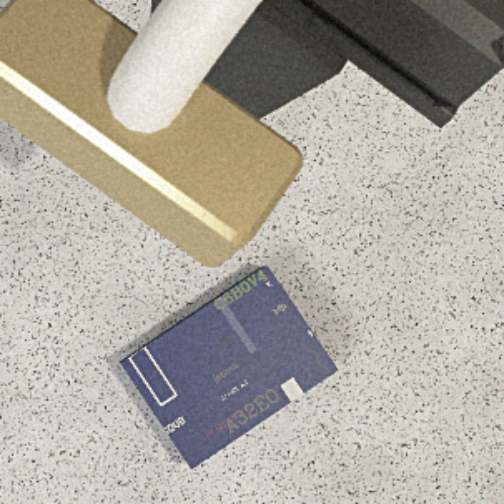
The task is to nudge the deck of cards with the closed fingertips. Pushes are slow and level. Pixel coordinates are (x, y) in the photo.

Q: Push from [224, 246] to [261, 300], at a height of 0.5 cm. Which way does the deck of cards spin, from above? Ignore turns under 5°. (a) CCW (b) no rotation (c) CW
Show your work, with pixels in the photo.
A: In the photo, it goes mostly down.
The center of mass is at [226, 365].
The push's line passes right of the center of mass.
Pushing down, right of the center of mass, turns it clockwise.
Answer: c
